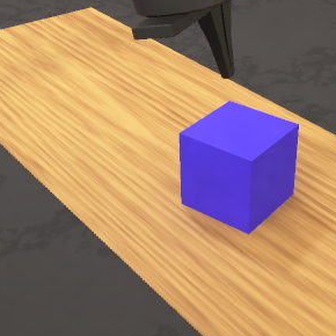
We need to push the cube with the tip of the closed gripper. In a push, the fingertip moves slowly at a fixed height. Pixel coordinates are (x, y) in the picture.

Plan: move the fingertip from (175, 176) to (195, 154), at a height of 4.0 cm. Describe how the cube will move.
It slides, and turns clockwise by about 15° (seen from above).
